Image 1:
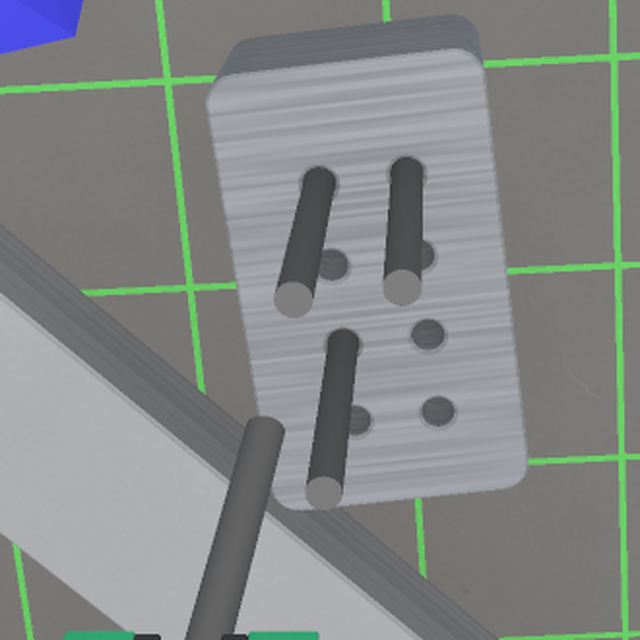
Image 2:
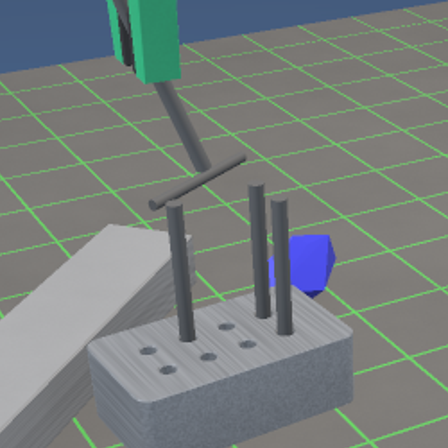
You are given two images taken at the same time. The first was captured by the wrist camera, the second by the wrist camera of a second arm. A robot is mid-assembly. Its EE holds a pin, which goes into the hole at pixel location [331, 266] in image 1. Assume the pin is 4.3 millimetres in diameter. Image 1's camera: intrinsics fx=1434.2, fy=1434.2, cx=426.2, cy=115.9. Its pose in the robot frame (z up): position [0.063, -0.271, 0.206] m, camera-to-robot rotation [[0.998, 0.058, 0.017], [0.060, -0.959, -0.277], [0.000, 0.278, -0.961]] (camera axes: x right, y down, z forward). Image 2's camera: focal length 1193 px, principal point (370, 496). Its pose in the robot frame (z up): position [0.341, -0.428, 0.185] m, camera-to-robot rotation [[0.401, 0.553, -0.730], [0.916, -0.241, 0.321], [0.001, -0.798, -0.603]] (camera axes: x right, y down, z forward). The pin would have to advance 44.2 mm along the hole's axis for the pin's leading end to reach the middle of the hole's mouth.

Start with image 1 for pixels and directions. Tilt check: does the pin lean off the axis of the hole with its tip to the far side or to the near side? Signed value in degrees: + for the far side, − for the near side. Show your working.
If it were straight, the pin would be seen about 29° from end-on
It's seen about 50° from end-on
Its rear end leans 50 - 29 = 21° to the far side, so its tip points to the near side
Answer: -21

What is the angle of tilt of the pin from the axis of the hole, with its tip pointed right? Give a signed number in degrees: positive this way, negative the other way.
3

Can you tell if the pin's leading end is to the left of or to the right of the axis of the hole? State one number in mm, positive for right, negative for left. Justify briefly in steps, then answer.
Tip at (265, 429), hole at (331, 266)
Gap along the axis ≈ 44.2 mm
Pushed straight in, it lands at (300, 273)
Its miss has a component of 29.3 px left
Scale that way ≈ 7.26 px/mm
Offset = 29.3 / 7.26 = 4.0 mm
Answer: -4.0
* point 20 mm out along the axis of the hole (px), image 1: (321, 327)
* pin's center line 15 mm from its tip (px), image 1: (234, 542)
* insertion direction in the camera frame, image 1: [0.00, -0.28, 0.96]
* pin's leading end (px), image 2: (204, 168)
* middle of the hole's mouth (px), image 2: (226, 325)
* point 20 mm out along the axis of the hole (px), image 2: (221, 260)
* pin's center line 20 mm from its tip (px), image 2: (169, 98)
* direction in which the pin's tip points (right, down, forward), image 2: [0.35, 0.72, 0.60]
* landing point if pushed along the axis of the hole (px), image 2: (217, 319)

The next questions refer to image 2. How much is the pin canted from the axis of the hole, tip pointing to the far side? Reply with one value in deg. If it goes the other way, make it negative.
0
